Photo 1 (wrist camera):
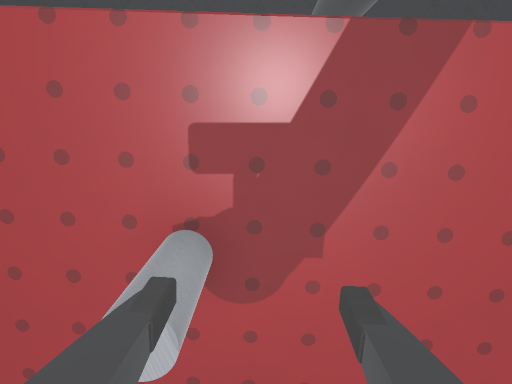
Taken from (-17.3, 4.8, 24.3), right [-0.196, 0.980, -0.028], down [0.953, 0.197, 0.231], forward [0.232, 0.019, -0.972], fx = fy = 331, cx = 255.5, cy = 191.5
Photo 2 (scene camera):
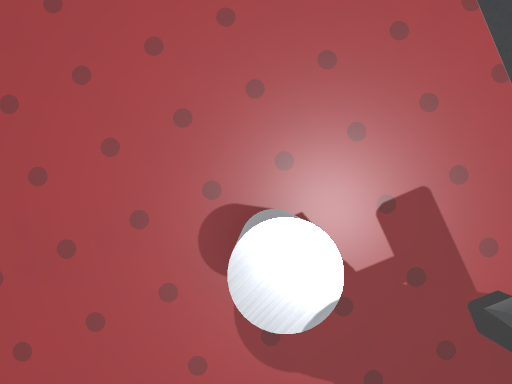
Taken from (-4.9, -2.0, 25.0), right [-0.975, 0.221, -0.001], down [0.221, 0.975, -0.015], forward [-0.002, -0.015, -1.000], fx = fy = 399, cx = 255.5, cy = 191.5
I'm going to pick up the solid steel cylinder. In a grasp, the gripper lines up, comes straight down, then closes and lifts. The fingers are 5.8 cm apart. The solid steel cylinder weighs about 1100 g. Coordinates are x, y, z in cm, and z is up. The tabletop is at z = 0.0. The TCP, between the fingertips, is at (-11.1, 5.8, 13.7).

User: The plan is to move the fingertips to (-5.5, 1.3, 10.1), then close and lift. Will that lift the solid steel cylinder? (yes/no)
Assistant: yes
